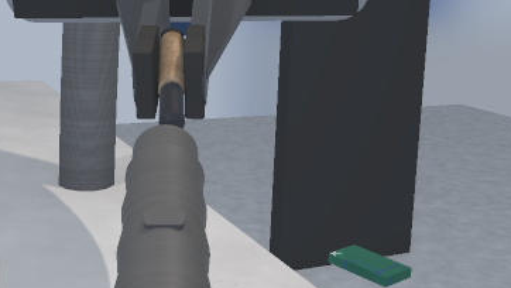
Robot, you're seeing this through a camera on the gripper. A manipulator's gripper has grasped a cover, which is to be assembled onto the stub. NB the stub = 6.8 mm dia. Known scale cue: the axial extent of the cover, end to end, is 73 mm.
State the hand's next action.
Move the cover 1.5 mm right and 1.0 mm towards the camera. Then guide it straight on.

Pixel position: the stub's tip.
[171, 126]

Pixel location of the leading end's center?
[165, 152]

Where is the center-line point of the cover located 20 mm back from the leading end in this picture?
[164, 199]

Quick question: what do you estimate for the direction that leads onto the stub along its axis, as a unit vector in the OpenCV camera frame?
[-0.02, -0.40, 0.92]

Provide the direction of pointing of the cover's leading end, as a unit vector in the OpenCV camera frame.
[-0.02, -0.40, 0.92]

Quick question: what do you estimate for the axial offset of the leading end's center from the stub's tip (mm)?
11.7

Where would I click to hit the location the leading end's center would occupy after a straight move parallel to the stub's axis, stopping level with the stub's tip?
[165, 129]

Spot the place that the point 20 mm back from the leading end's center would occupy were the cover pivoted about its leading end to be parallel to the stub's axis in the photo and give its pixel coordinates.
[164, 199]
